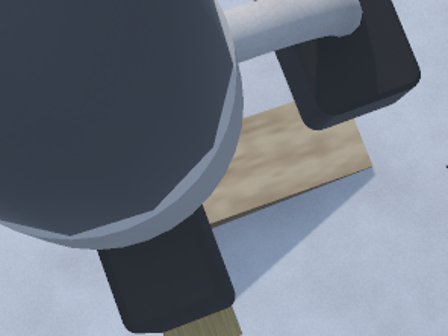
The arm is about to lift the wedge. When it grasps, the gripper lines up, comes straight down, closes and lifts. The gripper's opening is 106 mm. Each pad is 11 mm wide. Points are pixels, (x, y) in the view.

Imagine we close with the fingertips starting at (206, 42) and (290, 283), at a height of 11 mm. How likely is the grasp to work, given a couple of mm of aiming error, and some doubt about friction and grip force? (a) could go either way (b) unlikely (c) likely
c
